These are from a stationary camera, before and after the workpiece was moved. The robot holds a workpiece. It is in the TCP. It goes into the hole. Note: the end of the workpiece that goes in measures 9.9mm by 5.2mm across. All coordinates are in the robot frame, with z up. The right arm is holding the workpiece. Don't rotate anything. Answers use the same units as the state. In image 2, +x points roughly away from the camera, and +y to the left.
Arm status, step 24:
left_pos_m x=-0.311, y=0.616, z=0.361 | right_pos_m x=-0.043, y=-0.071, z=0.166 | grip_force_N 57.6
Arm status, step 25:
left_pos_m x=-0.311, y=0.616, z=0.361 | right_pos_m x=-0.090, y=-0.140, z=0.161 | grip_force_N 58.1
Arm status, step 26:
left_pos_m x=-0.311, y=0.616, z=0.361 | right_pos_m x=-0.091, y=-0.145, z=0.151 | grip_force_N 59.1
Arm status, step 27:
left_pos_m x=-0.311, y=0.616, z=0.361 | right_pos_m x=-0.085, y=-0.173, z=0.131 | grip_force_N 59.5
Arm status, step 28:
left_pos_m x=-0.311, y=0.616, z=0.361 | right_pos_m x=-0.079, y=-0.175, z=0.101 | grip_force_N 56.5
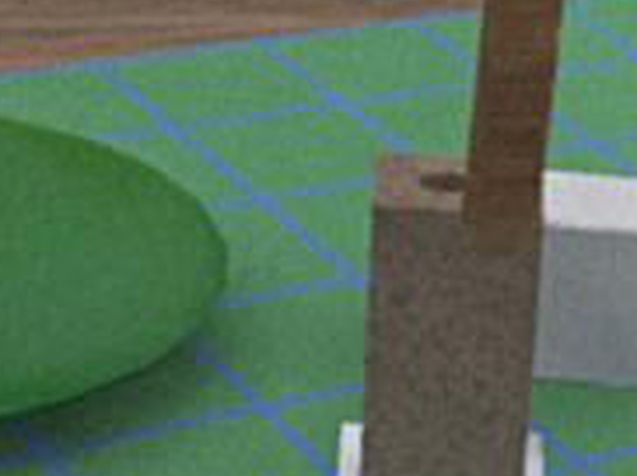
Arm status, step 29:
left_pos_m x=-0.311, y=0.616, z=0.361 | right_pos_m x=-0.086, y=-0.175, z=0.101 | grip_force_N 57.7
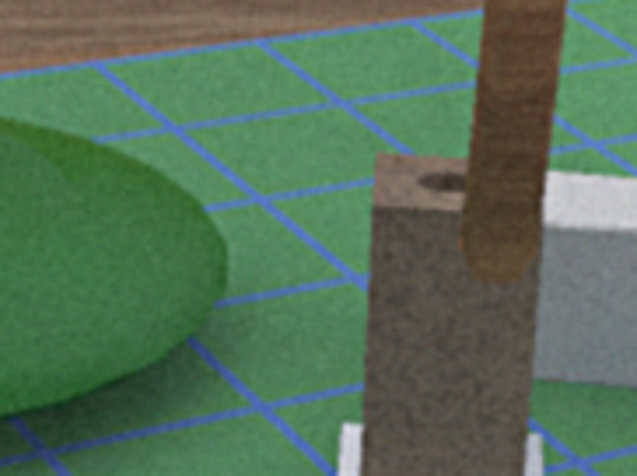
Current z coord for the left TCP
0.361 m
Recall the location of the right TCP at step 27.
x=-0.085, y=-0.173, z=0.131
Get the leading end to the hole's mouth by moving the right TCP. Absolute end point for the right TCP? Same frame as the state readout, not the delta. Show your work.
Now at x=-0.086, y=-0.175, z=0.101
Move by x=0.032, y=0.004, z=-0.002
x: -0.086 + 0.032 = -0.054
y: -0.175 + 0.004 = -0.171
z: 0.101 - 0.002 = 0.099
Answer: x=-0.054, y=-0.171, z=0.099
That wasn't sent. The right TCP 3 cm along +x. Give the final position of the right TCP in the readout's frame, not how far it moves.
x=-0.056, y=-0.175, z=0.101
